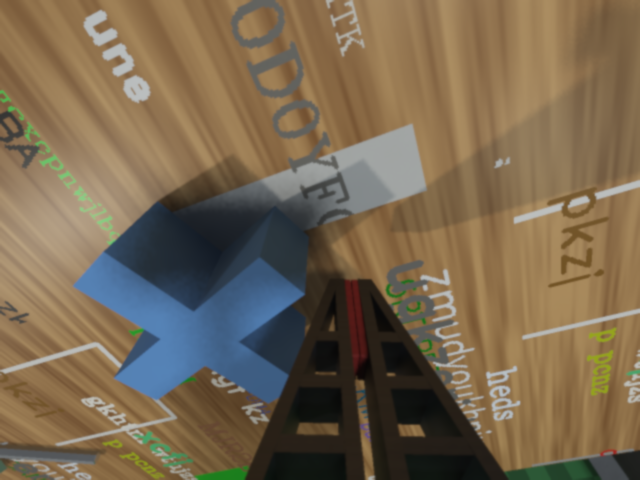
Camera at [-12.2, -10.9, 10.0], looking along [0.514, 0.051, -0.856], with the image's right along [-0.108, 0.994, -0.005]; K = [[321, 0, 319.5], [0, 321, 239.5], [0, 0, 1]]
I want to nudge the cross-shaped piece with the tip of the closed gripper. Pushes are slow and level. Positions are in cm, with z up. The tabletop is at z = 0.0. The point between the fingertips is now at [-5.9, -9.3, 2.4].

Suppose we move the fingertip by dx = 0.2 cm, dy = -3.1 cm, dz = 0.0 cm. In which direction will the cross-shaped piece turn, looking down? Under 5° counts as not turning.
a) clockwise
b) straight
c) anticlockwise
c

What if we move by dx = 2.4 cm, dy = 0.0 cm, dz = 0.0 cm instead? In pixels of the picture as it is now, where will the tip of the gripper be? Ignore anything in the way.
[338, 343]

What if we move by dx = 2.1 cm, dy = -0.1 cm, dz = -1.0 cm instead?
[337, 316]

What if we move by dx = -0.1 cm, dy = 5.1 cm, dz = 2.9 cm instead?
[572, 385]
